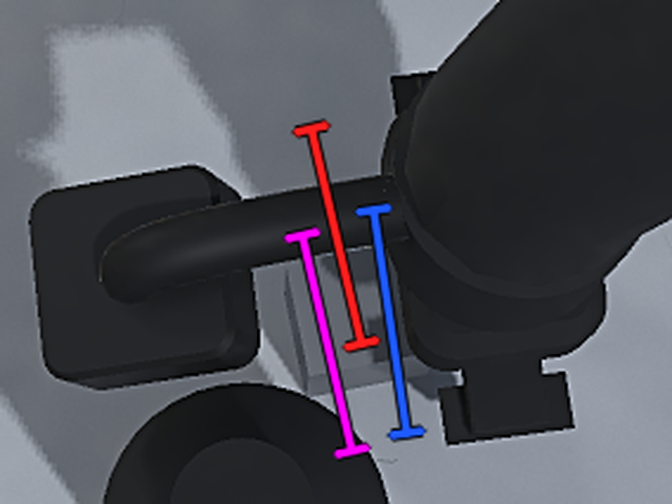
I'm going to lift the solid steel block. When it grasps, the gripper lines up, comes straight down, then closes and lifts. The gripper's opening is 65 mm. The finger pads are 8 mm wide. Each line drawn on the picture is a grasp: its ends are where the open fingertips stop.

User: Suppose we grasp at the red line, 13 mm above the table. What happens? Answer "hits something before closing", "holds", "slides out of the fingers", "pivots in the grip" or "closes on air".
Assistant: hits something before closing
